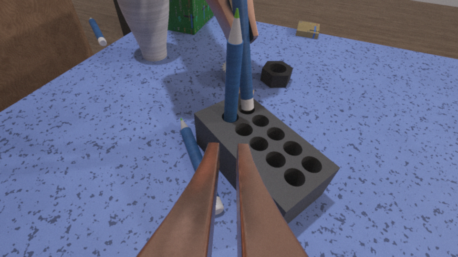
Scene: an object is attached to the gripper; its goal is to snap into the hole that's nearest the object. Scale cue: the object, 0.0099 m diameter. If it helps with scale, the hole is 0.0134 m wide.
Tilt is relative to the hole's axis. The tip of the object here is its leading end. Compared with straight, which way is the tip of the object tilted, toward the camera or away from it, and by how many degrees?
Toward the camera, 14.9°
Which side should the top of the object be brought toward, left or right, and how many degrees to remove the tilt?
Right, 10.8°
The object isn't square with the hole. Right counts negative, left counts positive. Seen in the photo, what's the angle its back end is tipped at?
10.8°
